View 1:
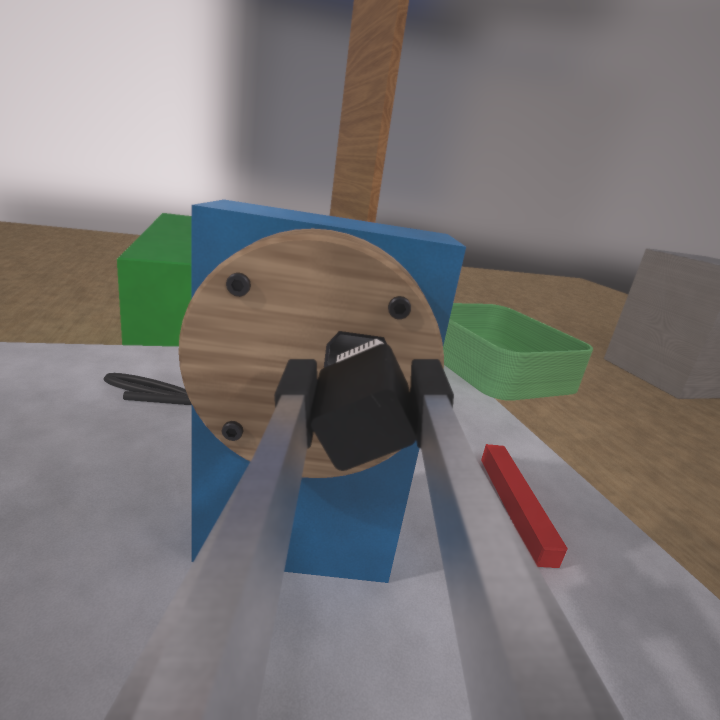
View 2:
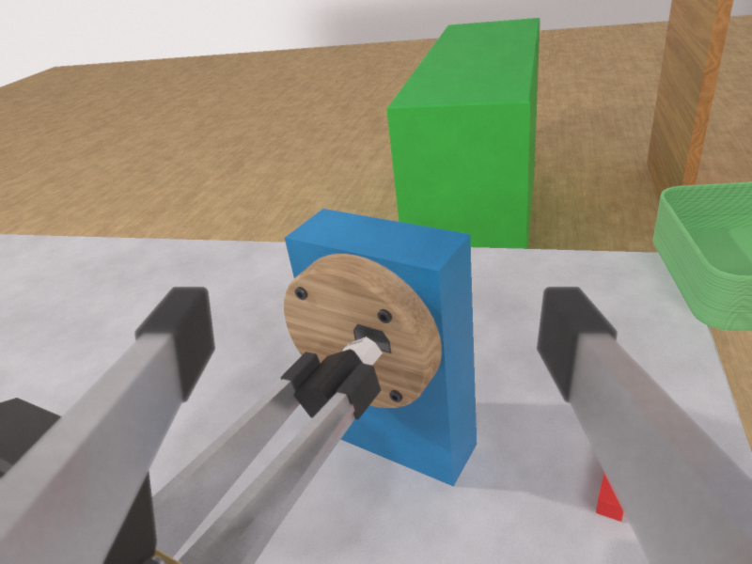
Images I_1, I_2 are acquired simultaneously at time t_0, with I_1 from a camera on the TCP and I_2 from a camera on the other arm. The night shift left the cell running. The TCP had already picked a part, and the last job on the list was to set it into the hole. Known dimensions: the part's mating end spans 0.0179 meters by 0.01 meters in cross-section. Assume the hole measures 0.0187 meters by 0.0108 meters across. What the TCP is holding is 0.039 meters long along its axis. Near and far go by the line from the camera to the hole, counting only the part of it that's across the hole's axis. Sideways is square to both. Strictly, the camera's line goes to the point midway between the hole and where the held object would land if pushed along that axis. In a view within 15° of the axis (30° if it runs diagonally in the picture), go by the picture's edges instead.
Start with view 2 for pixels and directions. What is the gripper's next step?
Roll the part 33.2° clockwise, as seen from its back end. Shift the part 0.6 mm left and 1.8 mm farther from the camera. Then push it straight in.
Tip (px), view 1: (364,361)
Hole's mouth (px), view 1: (358,353)
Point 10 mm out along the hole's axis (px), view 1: (358,365)
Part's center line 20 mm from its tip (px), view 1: (363,391)
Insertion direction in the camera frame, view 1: [0.00, -0.38, 0.93]
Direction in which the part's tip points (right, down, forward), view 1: [0.00, -0.38, 0.93]
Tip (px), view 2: (364,348)
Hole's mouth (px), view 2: (371,337)
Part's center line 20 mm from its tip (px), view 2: (340,375)
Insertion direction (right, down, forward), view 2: [0.52, -0.53, 0.68]
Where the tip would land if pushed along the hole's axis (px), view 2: (373,336)
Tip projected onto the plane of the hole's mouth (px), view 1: (364,350)

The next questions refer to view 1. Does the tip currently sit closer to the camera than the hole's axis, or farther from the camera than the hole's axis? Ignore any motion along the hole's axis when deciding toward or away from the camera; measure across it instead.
Closer

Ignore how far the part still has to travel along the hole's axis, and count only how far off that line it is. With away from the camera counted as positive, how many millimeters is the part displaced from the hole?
-0.9 mm
